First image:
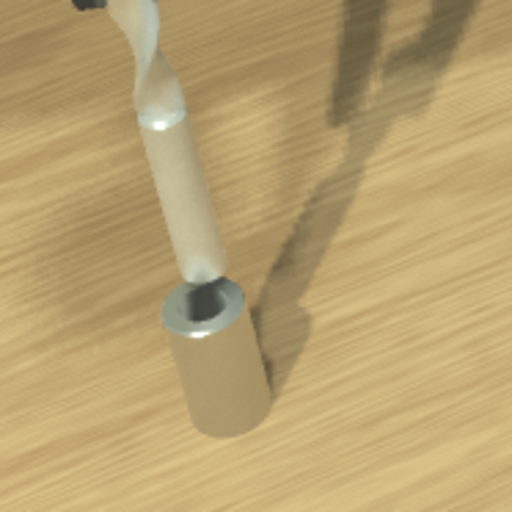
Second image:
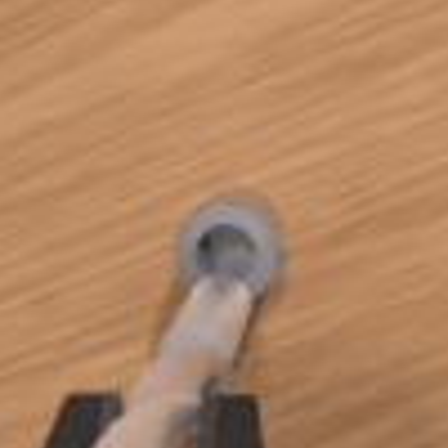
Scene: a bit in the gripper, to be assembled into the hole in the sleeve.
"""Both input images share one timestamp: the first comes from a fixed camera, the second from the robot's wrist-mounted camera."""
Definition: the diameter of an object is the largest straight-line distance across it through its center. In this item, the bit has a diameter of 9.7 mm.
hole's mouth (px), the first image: [202, 304]
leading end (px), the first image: [205, 270]
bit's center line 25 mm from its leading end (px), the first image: [179, 176]
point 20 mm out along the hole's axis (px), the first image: [181, 229]
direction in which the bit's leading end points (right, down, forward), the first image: [0.12, 0.78, 0.62]
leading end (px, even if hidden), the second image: [221, 303]
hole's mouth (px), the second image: [225, 254]
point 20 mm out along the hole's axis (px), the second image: [214, 274]
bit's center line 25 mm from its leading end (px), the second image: [205, 335]
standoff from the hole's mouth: 2 mm
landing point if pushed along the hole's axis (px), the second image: [222, 300]
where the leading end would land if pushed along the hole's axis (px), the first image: [207, 277]
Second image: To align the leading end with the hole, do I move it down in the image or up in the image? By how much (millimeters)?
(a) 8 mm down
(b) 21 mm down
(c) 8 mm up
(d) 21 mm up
c
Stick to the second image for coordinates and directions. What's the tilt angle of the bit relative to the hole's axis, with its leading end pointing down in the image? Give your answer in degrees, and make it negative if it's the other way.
0.0
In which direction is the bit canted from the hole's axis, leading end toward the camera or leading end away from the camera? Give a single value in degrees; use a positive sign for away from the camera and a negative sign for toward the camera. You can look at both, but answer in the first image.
0.0
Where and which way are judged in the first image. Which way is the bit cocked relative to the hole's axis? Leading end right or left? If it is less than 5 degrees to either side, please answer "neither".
neither
